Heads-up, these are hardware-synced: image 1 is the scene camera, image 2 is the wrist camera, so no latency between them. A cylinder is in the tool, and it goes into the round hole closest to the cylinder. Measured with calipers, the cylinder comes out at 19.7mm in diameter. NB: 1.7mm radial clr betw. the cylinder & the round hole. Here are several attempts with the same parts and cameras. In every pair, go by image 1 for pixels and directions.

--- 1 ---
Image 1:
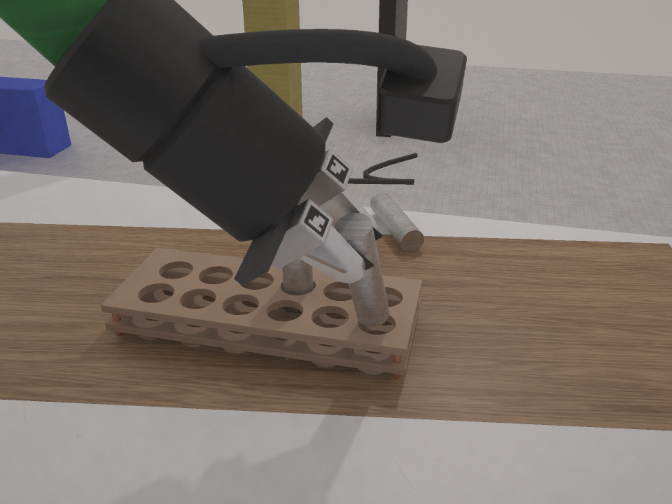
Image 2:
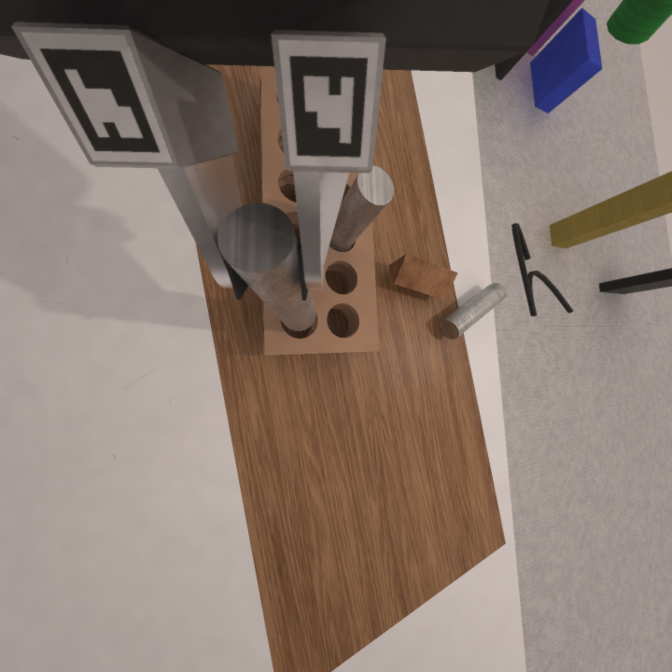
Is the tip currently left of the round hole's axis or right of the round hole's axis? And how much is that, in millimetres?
left, 2.3 mm
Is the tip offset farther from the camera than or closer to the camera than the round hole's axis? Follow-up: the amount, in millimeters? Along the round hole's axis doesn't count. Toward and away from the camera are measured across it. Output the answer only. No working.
closer, 1.7 mm
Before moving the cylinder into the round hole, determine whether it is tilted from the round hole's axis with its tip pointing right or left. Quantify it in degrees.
right, 9°
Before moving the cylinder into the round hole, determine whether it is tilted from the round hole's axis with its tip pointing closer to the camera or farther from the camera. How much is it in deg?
farther, 17°

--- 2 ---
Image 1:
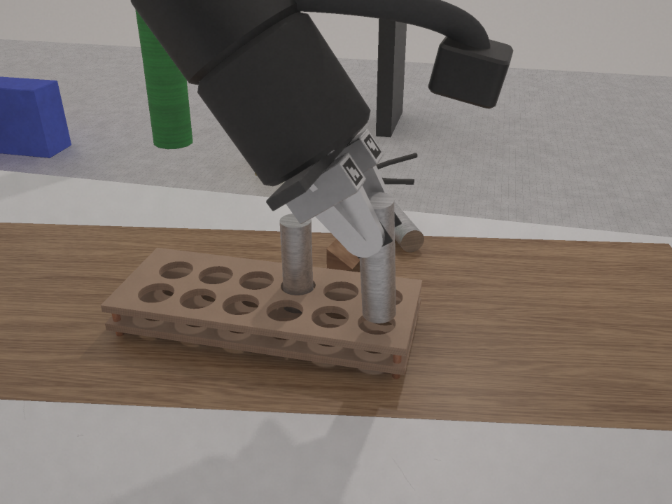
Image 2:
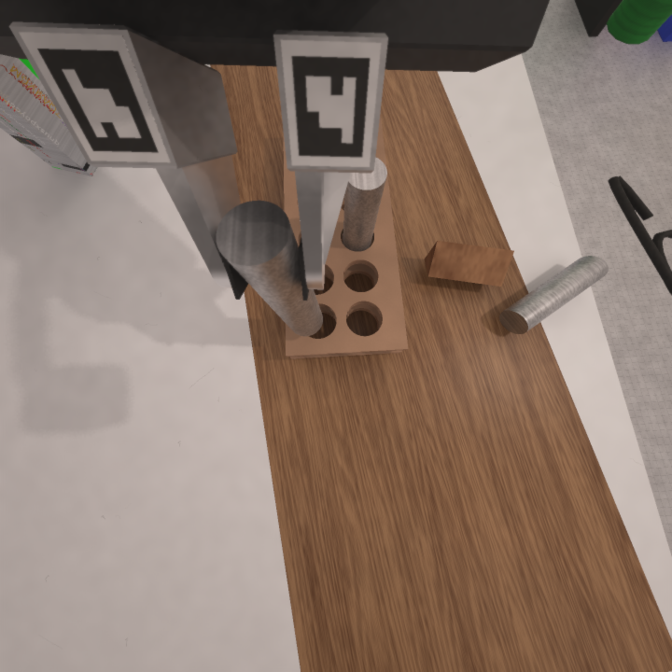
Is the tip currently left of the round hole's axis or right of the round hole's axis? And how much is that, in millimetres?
right, 1.3 mm
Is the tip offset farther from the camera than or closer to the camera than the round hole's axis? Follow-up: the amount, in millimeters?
closer, 6.5 mm
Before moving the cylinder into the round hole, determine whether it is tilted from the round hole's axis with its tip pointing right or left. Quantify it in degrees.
right, 3°
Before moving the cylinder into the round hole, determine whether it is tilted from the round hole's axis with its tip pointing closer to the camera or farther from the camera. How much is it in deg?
farther, 2°

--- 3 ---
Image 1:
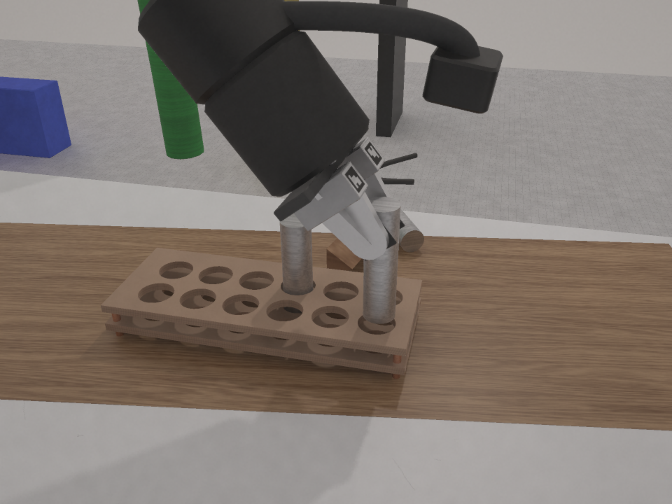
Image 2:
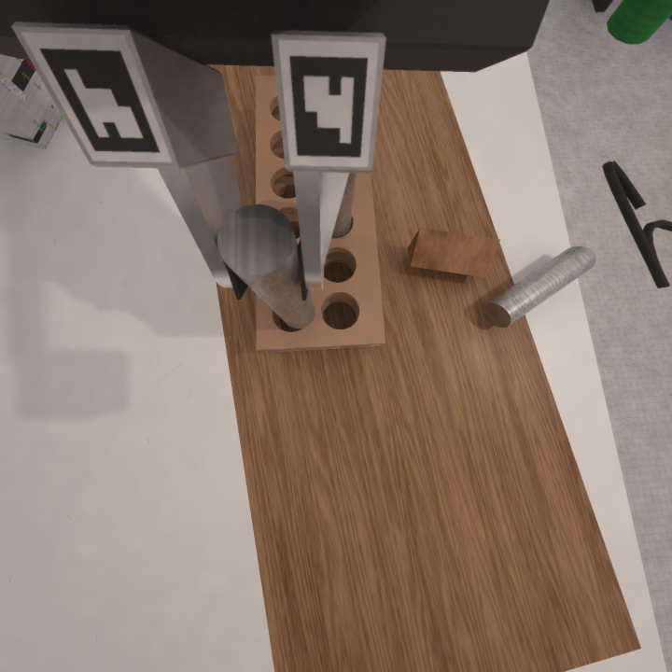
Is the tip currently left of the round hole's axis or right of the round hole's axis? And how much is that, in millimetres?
right, 1.2 mm
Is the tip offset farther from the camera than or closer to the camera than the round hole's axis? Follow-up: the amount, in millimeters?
farther, 4.7 mm
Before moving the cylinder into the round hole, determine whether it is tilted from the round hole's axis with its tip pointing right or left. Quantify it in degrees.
0°
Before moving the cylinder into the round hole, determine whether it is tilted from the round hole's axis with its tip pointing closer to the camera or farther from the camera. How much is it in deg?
0°

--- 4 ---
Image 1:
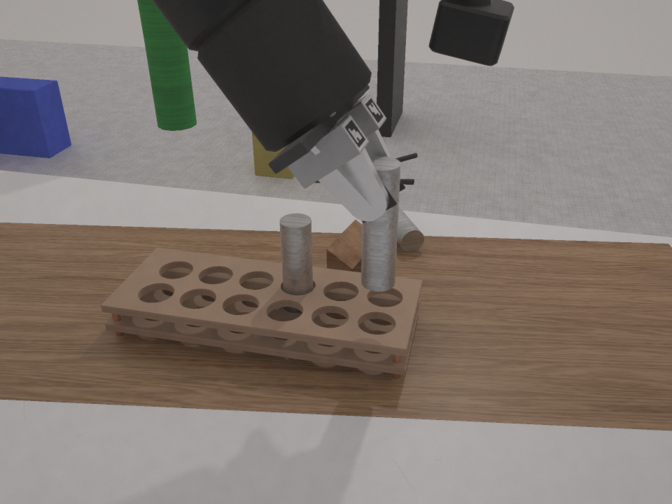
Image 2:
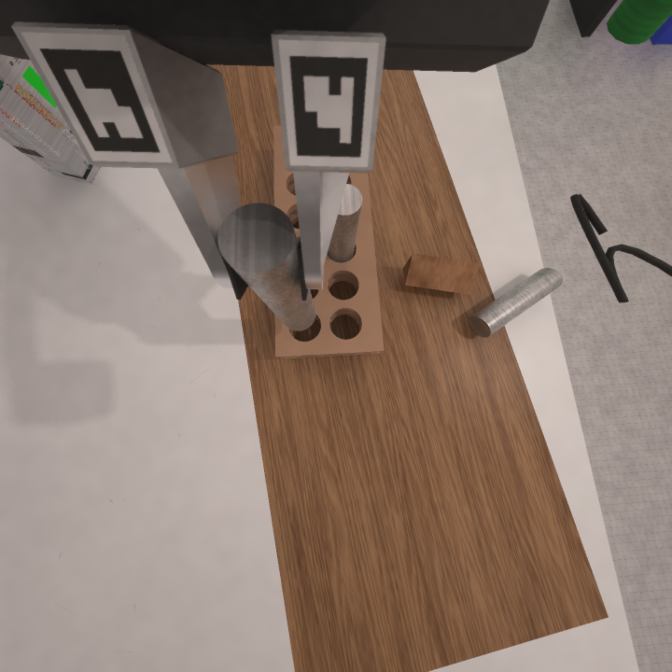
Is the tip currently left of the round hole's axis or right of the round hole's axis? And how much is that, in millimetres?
0.0 mm
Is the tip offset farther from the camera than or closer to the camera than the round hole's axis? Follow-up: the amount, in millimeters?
0.0 mm
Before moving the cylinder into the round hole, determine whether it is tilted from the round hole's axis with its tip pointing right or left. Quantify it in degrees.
0°
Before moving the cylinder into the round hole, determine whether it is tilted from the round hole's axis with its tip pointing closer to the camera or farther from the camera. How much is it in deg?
0°

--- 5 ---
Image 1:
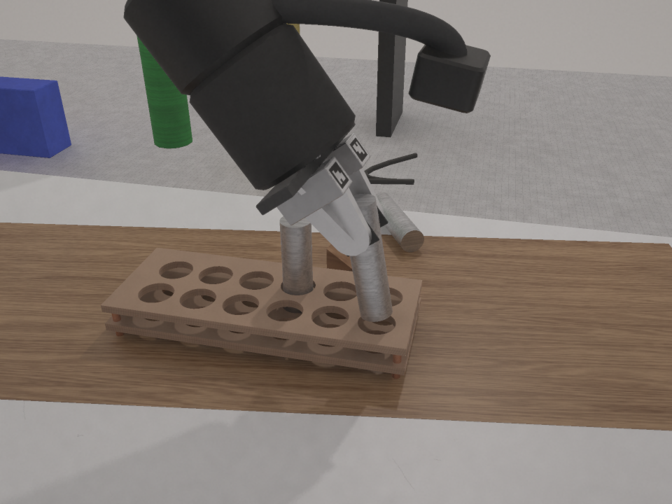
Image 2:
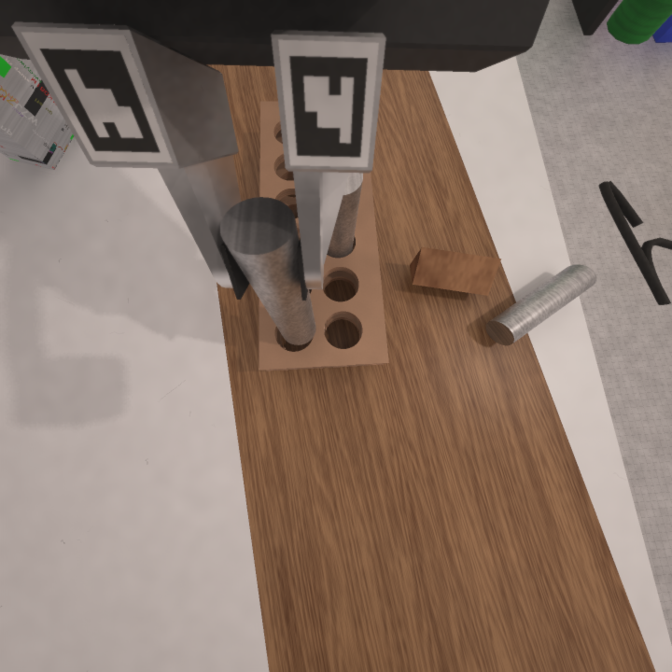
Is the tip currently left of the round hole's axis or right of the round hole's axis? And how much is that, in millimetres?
left, 0.4 mm
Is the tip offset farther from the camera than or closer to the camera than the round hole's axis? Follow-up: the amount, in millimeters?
farther, 3.5 mm
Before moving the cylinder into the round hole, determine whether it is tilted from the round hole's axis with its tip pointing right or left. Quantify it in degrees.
right, 9°
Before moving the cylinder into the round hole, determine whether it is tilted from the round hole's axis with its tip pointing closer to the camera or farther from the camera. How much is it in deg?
closer, 2°
